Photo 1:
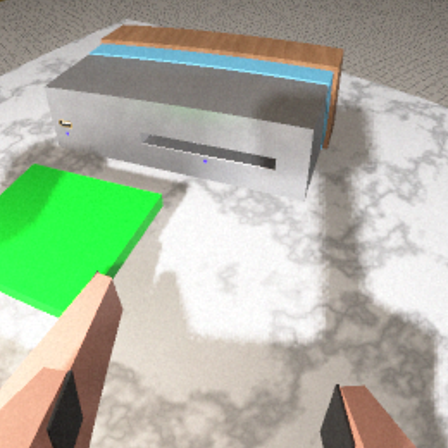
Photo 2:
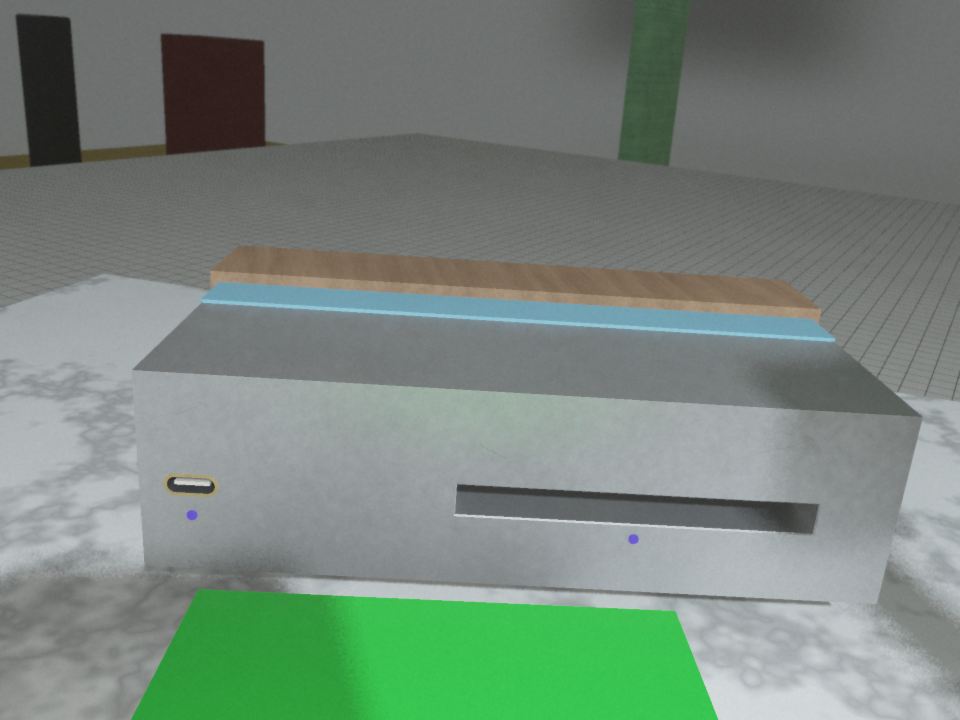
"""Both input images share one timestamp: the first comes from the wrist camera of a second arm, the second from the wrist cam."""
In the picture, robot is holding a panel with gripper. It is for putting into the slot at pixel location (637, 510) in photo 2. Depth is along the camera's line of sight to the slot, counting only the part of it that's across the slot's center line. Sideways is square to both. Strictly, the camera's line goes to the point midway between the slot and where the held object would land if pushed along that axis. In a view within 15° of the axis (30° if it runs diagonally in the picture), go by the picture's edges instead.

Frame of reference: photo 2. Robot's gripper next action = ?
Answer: Move the panel 35.4 mm right and 10.8 mm farther from the camera. Then push it straight in.
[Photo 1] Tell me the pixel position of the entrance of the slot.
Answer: (204, 150)
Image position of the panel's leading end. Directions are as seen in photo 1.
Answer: (93, 182)
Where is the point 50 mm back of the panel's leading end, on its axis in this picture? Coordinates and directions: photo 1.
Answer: (25, 259)
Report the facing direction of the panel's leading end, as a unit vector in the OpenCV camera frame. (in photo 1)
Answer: [0.32, -0.57, 0.76]
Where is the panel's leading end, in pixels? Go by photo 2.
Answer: (438, 617)
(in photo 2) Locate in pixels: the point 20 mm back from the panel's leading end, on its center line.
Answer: (434, 707)
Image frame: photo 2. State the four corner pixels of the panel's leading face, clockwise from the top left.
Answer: (198, 588), (675, 610), (670, 645), (199, 624)
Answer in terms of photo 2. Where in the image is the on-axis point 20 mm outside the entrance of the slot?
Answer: (656, 566)
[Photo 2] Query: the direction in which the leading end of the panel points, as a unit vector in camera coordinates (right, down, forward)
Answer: [-0.02, -0.30, 0.95]
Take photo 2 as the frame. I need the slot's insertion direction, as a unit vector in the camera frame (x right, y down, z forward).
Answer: [-0.01, -0.33, 0.94]
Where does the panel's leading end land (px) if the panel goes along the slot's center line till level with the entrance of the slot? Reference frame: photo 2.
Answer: (447, 485)
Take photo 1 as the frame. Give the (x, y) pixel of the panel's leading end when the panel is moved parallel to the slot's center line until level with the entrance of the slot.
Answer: (137, 132)
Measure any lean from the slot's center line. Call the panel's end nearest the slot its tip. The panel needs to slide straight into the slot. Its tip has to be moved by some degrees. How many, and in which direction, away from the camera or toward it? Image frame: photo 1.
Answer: 2 degrees, toward the camera.
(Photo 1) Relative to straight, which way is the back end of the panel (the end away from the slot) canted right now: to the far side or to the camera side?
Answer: Camera side
